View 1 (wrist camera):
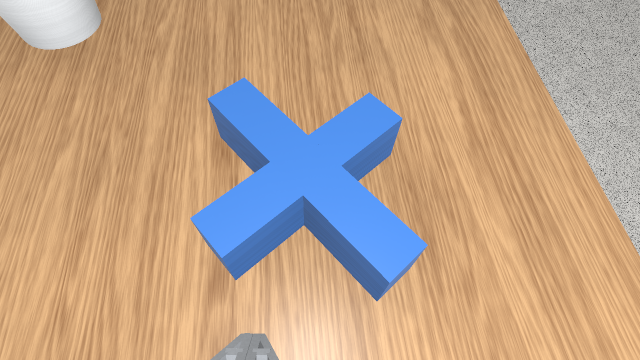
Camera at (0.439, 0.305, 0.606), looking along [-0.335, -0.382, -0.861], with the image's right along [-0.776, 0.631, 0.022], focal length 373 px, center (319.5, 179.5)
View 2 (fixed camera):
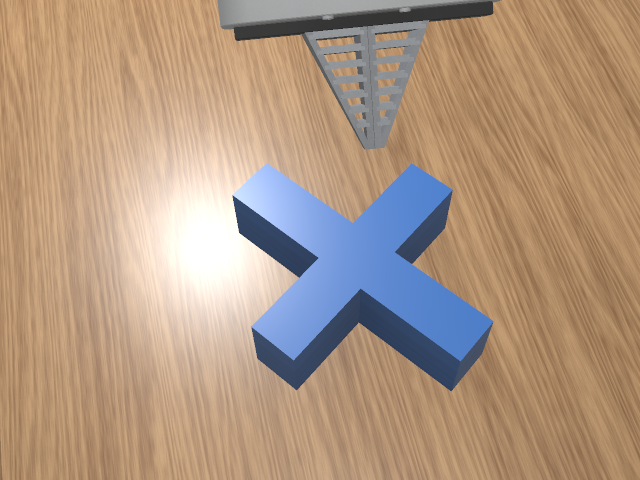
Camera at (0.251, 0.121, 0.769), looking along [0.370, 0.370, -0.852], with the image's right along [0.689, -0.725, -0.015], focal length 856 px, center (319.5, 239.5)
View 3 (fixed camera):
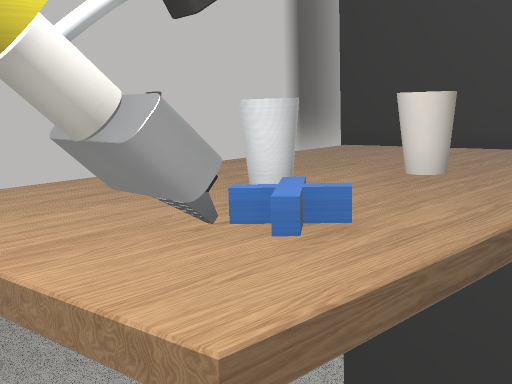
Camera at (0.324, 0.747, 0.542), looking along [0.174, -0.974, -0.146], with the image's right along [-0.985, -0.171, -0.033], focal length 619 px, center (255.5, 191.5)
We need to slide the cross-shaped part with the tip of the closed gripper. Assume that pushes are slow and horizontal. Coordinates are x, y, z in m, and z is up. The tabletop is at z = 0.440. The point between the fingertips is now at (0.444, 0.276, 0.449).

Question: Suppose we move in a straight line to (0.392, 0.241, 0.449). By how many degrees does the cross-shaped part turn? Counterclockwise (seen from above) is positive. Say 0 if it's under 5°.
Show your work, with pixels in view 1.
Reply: The push goes from (253, 342) to (303, 203).
In view 1, it goes mostly up.
The center of mass is at (305, 181). Projected to the push's height, it's at (306, 187).
The push's line passes through the center of mass.
Pushing up, through the center of mass, slides it with almost no turn.
Answer: 0
